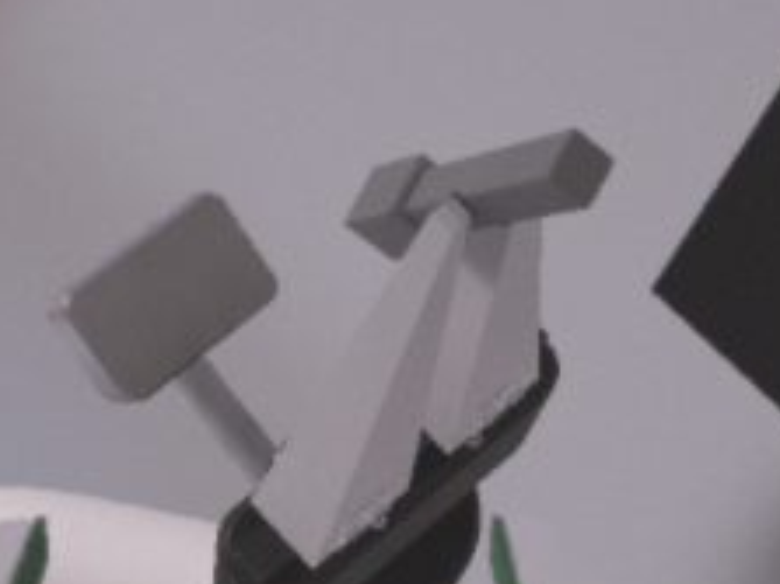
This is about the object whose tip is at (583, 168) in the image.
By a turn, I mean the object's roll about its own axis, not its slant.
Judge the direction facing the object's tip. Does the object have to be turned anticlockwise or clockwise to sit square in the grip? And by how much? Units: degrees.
Clockwise, 22 deg
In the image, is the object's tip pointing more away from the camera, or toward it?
Toward
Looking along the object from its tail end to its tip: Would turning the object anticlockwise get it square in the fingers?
Yes
